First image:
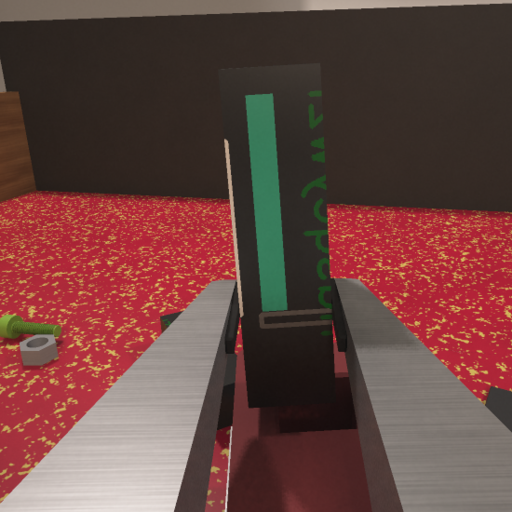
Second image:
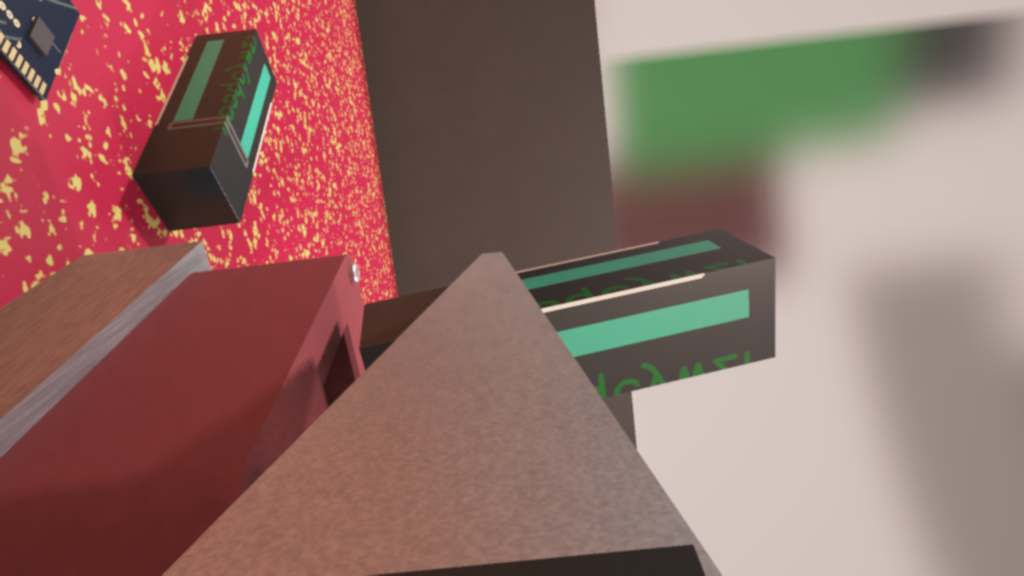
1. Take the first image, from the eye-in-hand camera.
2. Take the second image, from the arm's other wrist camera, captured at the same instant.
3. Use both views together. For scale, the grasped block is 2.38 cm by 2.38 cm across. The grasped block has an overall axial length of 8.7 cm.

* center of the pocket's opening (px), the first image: (319,399)
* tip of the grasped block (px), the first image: (291,384)
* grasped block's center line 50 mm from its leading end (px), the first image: (280,216)
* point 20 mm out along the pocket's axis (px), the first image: (320,341)
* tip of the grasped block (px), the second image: (375,373)
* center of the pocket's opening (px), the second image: (349,403)
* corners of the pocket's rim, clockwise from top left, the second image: (347,328), (368,416), (352,486), (325,387)
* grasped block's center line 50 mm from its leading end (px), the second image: (594,324)
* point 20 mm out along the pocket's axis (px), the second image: (436,392)
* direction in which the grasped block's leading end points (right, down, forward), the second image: [-0.97, 0.21, -0.11]
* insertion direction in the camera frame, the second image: [-0.99, 0.12, -0.02]
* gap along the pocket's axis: 7.9 mm
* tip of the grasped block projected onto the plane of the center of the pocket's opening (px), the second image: (339,377)
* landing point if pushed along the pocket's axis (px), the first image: (292,406)
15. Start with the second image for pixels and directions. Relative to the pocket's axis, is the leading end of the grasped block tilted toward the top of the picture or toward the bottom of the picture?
down
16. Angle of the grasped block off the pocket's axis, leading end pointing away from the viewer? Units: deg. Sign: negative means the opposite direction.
-4.4
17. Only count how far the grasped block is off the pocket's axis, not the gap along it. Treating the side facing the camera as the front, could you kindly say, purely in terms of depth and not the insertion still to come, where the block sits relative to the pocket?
In front of it
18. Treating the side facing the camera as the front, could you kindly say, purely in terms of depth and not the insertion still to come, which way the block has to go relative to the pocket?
Toward the back
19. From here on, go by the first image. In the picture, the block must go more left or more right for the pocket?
More right
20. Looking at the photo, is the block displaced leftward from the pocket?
Yes
